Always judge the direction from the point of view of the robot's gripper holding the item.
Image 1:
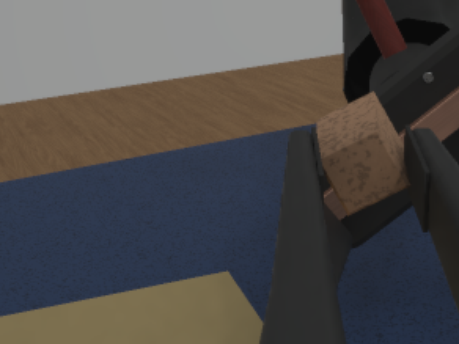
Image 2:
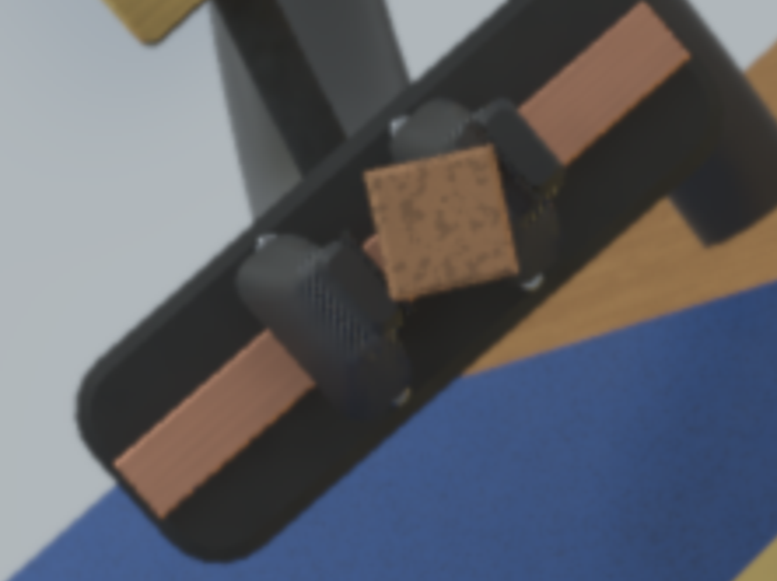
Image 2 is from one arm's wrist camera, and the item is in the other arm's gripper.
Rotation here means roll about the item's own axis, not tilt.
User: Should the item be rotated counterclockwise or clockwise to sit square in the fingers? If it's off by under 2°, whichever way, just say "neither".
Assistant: clockwise
